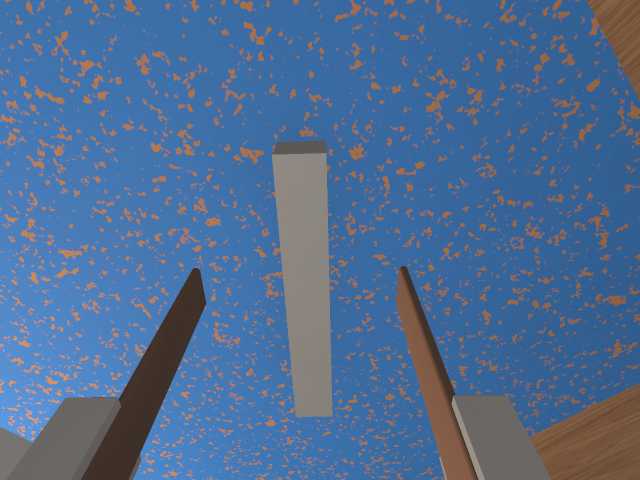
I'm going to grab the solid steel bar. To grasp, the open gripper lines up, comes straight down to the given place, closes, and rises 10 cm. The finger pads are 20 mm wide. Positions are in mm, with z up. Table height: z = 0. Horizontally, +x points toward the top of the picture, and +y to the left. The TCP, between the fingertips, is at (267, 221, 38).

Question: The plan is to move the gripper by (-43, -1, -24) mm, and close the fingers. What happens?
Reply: It's held firmly, and lifts cleanly.
